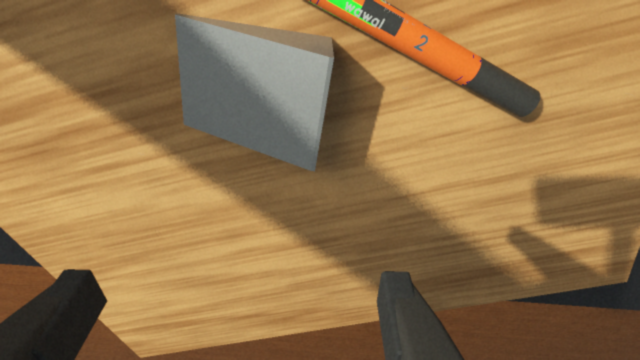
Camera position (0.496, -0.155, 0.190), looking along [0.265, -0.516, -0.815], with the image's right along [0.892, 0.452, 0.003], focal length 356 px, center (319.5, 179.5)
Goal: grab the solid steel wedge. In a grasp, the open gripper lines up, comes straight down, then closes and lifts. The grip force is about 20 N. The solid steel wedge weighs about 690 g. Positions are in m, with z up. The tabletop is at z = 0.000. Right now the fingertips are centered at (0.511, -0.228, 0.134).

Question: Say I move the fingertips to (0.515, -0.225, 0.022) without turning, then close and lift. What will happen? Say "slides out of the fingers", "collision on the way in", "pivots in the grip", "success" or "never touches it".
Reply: slides out of the fingers

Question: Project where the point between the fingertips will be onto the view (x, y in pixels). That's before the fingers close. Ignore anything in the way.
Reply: (290, 100)
